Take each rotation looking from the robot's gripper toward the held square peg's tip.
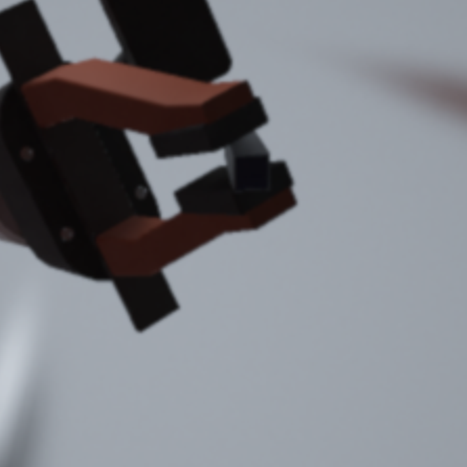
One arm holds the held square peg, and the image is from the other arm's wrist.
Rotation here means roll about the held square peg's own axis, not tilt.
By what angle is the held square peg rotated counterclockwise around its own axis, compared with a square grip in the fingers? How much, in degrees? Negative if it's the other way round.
21.0
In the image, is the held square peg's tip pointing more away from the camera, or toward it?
Toward
